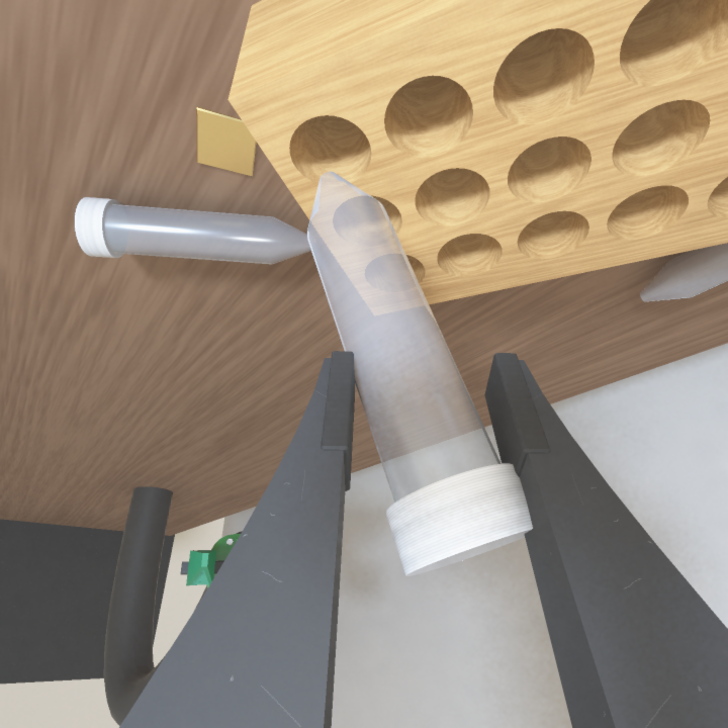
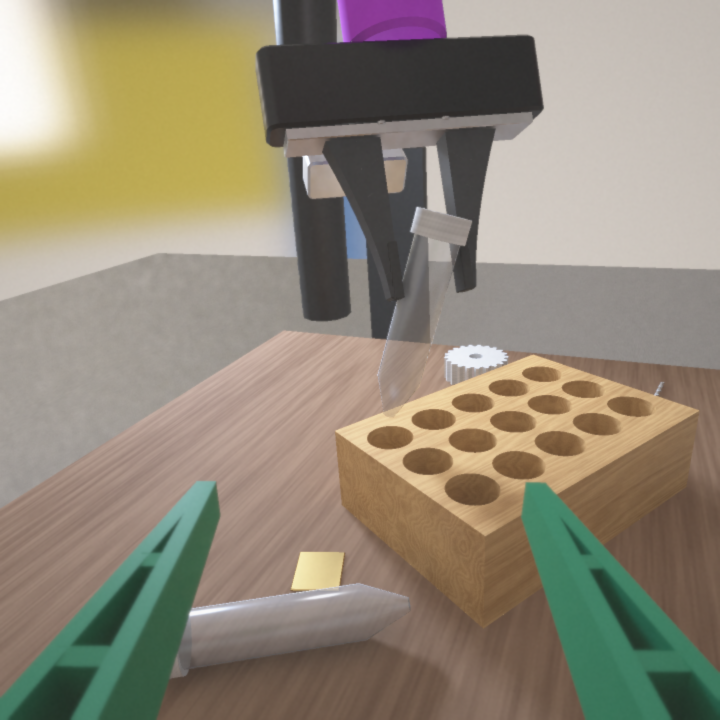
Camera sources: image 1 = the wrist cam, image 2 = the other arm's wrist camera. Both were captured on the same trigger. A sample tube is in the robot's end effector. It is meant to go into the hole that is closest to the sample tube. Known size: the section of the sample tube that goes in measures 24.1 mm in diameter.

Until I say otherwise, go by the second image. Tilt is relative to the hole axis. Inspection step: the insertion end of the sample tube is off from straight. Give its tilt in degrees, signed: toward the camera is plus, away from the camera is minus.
5.5°
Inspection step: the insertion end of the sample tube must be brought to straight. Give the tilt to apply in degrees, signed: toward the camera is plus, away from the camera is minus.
-5.5°
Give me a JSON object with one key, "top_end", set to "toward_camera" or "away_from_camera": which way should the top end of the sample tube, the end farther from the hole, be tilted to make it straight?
{"top_end": "toward_camera"}
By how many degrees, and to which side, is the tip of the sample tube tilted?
17.2° to the left
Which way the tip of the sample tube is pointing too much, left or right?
It points too much to the left.
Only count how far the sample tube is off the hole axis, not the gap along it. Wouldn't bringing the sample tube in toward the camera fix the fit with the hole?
Yes
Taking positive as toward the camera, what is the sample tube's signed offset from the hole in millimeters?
-1.1 mm
